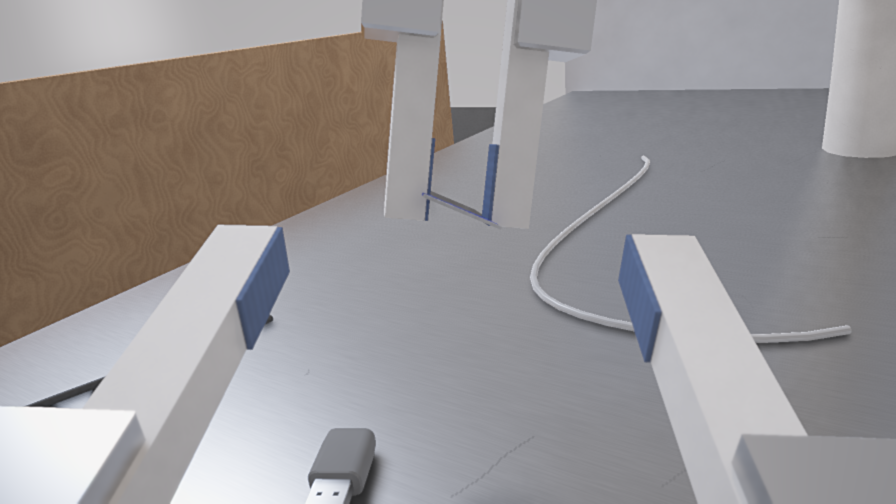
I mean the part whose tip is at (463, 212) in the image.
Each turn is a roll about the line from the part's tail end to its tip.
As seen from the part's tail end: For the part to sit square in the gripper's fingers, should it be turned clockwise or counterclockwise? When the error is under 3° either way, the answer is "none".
Clockwise
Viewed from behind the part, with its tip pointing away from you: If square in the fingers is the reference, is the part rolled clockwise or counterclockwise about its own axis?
Counterclockwise
